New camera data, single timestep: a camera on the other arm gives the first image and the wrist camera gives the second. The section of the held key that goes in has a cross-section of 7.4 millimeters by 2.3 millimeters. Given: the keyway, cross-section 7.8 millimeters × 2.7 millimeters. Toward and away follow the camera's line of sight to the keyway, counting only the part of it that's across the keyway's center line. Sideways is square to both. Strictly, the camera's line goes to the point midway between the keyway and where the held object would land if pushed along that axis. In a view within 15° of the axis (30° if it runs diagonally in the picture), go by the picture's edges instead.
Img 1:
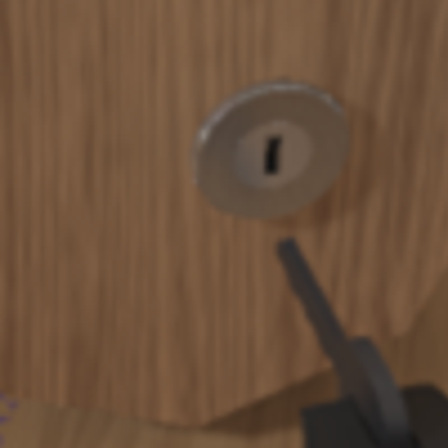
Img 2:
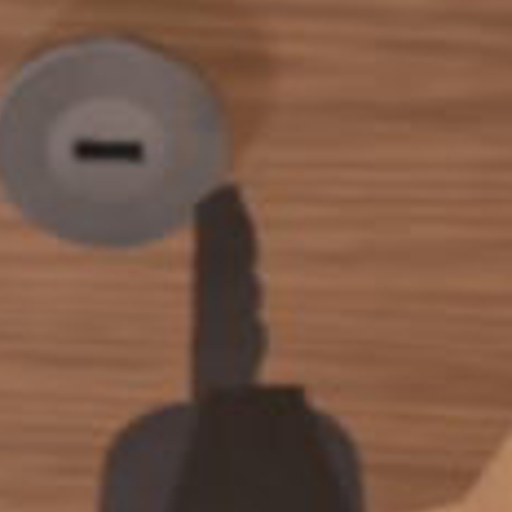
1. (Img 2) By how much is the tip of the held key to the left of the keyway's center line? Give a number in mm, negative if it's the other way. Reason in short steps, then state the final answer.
Tip at (229, 195), keyway at (108, 150)
Gap along the axis ≈ 7.4 mm
Pushed straight in, it lands at (229, 156)
Its miss has a component of 121.4 px right
Scale that way ≈ 8.96 px/mm
Offset = 121.4 / 8.96 = 13.5 mm
=> -13.5
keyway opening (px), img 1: (272, 155)
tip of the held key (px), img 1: (282, 245)
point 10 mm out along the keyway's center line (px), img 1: (291, 188)
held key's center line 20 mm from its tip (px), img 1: (320, 318)
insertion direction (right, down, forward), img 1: [-0.14, -0.53, 0.84]
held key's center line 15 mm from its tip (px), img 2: (230, 285)
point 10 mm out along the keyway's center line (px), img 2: (101, 204)
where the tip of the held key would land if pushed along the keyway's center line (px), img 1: (268, 220)
